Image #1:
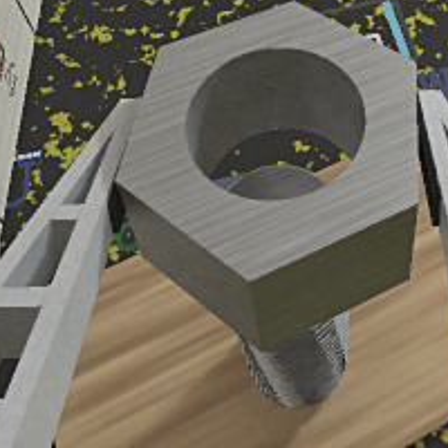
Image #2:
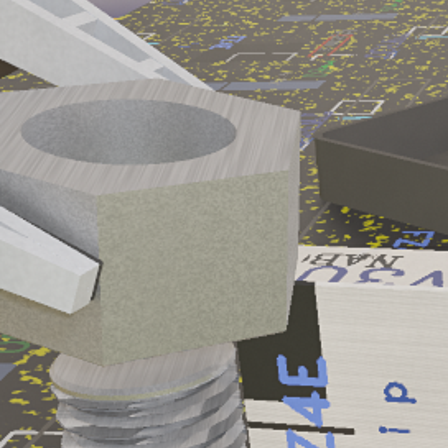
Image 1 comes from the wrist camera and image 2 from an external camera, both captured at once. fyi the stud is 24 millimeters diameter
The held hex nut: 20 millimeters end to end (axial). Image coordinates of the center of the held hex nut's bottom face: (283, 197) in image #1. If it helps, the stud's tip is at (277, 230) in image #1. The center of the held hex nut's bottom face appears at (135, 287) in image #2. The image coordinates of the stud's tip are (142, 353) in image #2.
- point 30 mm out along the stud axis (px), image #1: (263, 146)
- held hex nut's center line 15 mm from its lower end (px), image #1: (277, 140)
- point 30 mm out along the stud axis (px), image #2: (106, 124)
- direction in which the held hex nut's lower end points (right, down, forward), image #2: [-0.08, 0.90, 0.42]
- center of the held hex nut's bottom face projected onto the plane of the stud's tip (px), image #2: (146, 359)
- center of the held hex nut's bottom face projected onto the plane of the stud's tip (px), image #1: (286, 220)
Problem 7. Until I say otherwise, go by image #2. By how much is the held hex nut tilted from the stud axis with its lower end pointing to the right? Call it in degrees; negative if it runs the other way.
-6.2
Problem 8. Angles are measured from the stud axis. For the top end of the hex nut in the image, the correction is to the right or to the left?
left
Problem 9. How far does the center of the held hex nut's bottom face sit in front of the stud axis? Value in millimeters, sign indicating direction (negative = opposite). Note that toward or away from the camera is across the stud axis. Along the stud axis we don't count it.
2.1
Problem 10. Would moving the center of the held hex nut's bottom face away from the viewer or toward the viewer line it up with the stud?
away
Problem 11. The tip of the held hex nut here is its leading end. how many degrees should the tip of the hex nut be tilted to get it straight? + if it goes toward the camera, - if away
+4.8°
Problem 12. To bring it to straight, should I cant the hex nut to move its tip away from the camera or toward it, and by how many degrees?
Tip toward the camera, 4.8°
